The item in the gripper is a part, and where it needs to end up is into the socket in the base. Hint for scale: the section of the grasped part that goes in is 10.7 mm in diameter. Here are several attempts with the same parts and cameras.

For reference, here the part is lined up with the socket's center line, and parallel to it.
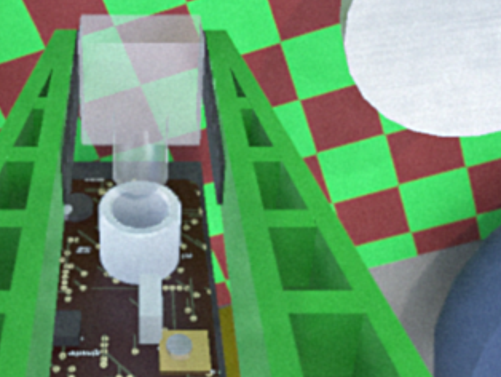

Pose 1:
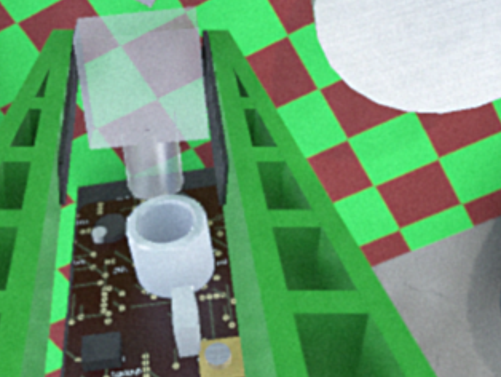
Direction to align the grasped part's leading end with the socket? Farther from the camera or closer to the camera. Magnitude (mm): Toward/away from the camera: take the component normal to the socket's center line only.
3 mm farther

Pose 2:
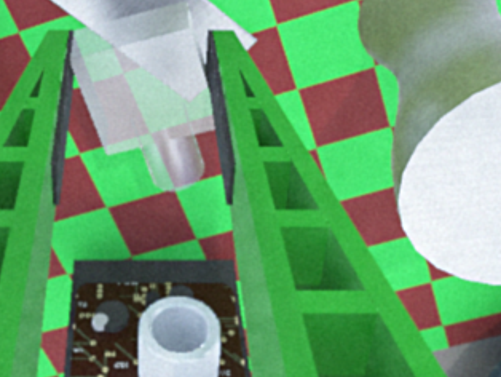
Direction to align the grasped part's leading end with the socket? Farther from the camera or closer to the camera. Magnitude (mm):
12 mm closer

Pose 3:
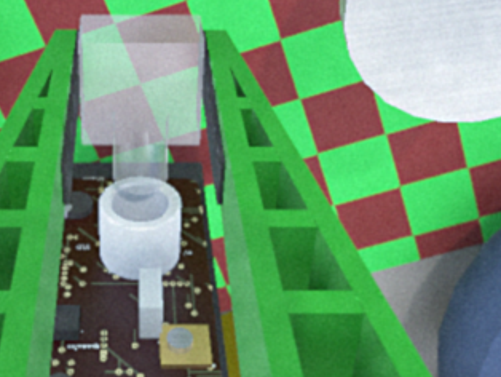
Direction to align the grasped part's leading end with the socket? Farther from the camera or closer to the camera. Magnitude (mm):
0 mm
